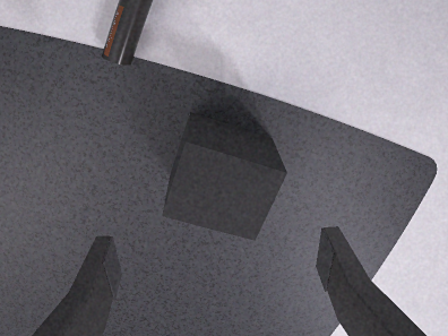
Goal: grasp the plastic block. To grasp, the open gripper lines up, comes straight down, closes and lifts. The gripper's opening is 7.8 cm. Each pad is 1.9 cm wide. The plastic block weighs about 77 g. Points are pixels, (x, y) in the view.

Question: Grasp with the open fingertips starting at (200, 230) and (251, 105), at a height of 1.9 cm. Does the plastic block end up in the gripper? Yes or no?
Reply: Yes
